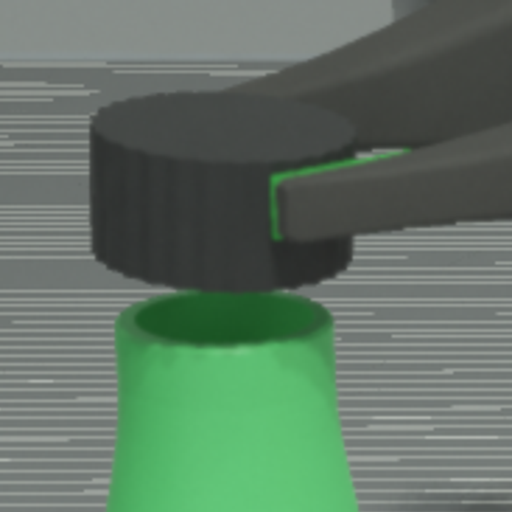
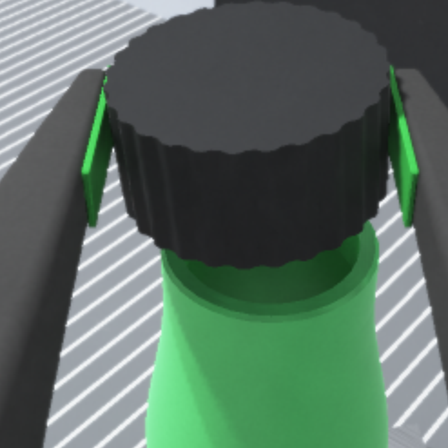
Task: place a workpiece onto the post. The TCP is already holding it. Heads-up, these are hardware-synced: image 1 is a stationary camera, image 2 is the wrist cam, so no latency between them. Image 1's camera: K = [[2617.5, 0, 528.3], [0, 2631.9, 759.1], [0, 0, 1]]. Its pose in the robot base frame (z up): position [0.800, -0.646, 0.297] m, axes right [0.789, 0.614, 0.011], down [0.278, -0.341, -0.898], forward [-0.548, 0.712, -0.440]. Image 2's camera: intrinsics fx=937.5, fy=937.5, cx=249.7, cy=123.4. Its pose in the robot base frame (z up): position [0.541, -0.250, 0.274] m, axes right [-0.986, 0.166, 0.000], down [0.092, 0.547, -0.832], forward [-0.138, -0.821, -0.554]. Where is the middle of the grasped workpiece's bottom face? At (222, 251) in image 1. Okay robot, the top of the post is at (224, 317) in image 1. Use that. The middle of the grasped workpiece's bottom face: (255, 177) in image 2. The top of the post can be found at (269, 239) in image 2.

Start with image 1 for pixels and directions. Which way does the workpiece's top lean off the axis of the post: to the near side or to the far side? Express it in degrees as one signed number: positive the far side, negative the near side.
-2
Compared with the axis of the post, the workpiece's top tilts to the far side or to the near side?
Near side
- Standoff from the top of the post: 11.1 mm
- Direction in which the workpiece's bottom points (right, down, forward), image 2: [0.07, 0.82, 0.57]
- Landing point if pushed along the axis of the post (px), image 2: (254, 233)
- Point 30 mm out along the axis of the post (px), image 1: (216, 123)
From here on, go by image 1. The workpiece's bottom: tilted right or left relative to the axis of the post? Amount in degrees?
Left, 3°
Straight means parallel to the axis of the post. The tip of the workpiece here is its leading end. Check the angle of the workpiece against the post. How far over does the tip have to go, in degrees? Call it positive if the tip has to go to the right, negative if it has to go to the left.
+3°
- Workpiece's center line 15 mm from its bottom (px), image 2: (248, 94)
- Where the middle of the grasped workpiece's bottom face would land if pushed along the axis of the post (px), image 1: (225, 322)
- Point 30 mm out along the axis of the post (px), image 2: (272, 75)
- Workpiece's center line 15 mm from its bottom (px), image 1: (223, 154)
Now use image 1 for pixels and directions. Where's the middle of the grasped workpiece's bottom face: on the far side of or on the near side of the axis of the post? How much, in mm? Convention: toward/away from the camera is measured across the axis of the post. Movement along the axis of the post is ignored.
Near side, 2.8 mm
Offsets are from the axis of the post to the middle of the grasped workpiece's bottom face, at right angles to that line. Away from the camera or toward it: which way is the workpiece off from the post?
toward
